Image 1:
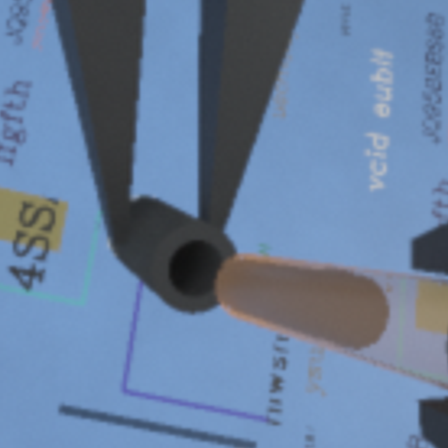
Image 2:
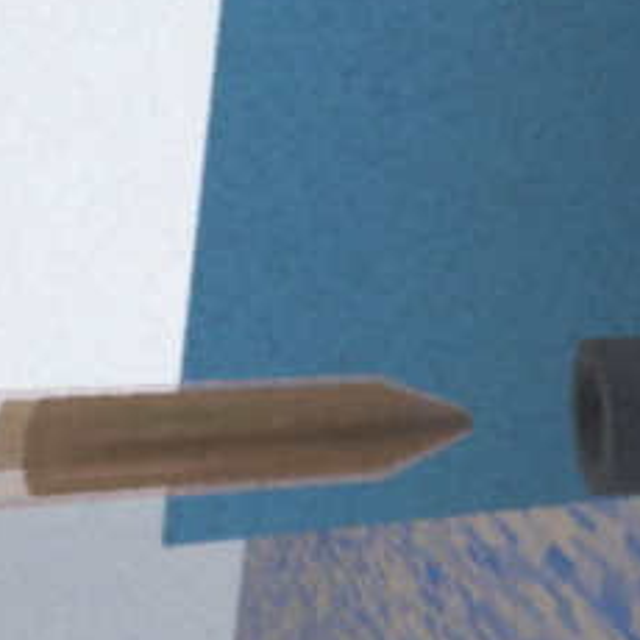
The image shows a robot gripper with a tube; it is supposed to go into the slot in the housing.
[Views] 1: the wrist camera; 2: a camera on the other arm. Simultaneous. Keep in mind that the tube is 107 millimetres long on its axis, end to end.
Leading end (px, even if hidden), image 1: [224, 281]
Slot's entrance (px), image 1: [196, 268]
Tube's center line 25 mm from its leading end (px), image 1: [268, 291]
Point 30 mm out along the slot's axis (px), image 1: [240, 299]
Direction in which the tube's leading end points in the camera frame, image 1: [-0.22, 0.07, 0.97]
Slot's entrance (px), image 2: [589, 415]
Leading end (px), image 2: [468, 421]
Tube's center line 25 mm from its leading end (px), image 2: [303, 430]
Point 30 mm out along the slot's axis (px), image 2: [402, 421]
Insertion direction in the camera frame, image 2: [0.99, -0.01, 0.10]
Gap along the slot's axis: 19.7 mm
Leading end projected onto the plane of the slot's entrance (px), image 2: [592, 416]
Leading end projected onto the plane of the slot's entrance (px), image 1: [196, 262]
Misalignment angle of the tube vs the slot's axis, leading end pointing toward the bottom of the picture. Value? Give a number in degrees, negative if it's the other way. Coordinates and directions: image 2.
-1.3
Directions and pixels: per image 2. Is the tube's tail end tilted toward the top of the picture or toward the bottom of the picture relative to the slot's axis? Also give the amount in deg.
1.3° down
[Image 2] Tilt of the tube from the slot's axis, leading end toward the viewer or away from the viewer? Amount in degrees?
9.2° away
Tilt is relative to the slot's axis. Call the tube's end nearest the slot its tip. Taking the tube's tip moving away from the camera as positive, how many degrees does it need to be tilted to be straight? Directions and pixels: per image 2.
-9.2°
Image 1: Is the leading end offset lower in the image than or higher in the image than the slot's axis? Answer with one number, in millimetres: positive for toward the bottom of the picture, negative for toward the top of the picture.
-1.6
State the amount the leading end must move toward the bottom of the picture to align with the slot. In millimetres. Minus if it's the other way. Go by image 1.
1.6
